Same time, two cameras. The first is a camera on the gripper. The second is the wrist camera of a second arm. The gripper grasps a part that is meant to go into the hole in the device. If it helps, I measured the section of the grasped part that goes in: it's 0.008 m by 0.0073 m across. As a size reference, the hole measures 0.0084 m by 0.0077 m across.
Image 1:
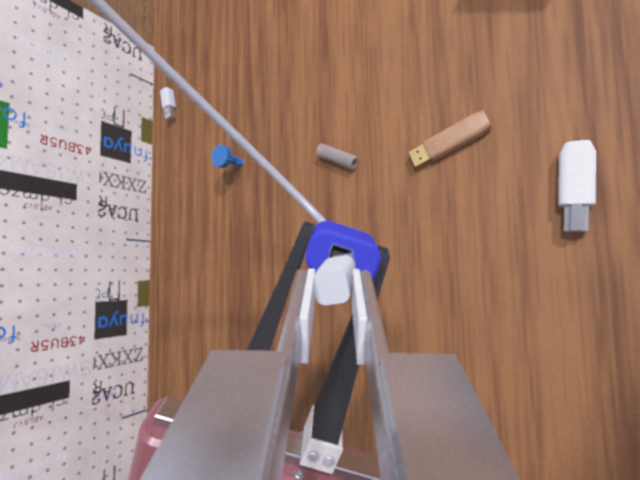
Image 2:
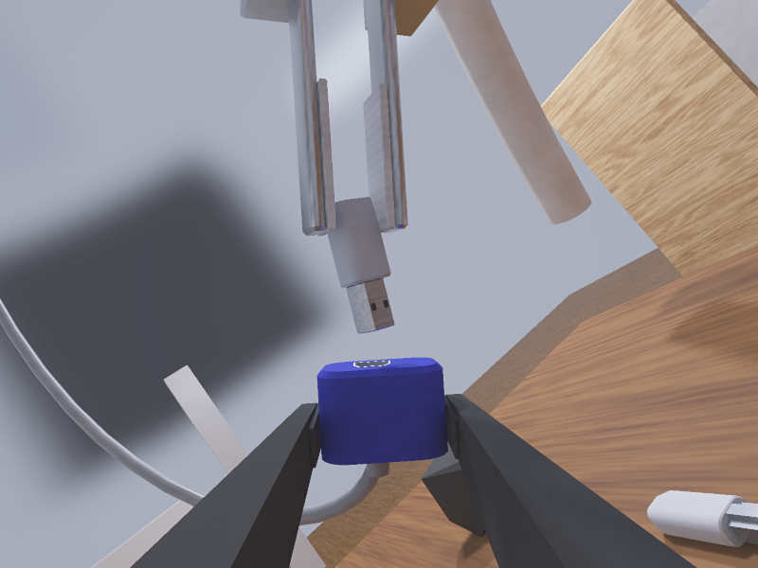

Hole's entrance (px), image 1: [339, 256]
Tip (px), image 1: [345, 263]
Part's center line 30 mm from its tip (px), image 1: [331, 285]
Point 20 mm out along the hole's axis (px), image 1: [340, 271]
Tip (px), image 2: [378, 329]
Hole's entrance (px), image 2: [371, 364]
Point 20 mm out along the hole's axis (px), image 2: [366, 283]
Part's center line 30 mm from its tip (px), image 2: [348, 211]
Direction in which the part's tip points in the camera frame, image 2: [0.25, 0.97, -0.02]
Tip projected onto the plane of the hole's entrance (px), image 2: [380, 363]
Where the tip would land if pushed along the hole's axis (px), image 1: [344, 257]

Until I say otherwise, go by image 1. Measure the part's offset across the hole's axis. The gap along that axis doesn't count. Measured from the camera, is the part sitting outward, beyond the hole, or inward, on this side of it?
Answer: Outward

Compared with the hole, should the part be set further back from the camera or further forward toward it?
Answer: Further forward

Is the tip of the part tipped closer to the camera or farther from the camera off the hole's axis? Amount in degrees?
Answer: Farther, 4°

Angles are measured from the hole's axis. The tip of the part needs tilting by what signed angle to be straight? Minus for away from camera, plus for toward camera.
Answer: +4°

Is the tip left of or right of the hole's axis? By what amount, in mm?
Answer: Right, 2 mm

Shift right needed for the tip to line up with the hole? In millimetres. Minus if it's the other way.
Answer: -2

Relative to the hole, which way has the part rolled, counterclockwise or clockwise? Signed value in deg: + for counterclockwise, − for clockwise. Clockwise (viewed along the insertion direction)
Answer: +31

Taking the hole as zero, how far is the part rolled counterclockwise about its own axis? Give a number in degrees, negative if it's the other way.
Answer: +31
